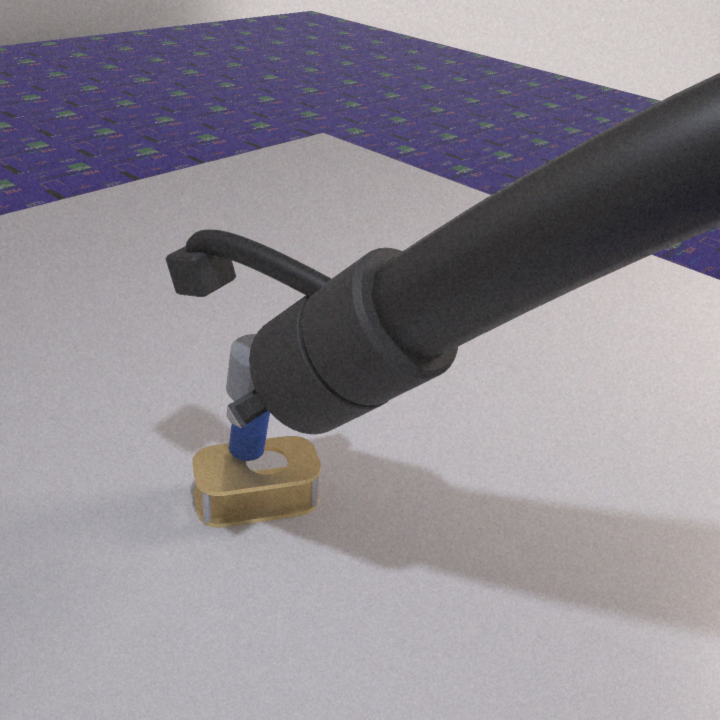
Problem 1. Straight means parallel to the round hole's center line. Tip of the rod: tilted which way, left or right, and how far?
6° to the left
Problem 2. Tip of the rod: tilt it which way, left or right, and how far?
6° to the right
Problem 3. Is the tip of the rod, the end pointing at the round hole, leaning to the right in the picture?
No
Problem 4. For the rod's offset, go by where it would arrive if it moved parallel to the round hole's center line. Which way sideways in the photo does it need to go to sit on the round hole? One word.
right
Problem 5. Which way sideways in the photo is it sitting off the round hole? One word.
left
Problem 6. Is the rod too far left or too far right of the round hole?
left
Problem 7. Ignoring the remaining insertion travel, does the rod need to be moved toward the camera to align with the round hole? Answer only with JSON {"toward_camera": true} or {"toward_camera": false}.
{"toward_camera": true}
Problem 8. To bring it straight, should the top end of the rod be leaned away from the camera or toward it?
Lean it 3 degrees away from the camera.
